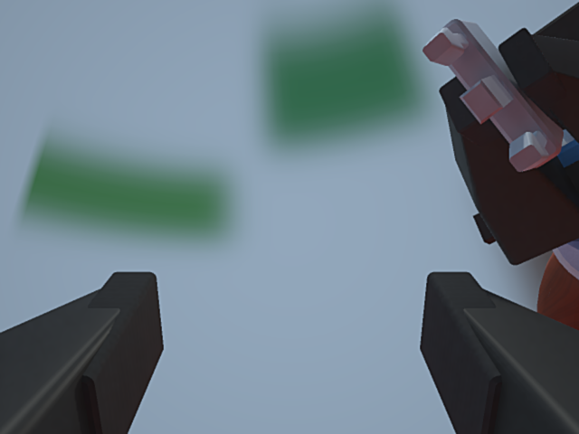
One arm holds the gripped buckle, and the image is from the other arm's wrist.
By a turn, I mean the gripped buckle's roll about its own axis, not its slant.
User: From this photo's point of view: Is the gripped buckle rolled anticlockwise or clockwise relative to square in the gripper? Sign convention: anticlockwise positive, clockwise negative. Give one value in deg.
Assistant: 4.2
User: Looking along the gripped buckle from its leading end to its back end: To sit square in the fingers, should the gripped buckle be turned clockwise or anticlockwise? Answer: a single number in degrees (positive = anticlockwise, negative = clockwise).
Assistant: -4.2
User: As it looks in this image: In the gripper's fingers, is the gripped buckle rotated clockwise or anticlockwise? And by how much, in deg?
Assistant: 4.2° anticlockwise
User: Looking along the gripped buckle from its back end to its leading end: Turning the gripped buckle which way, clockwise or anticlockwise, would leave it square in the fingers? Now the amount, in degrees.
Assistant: 4.2° anticlockwise
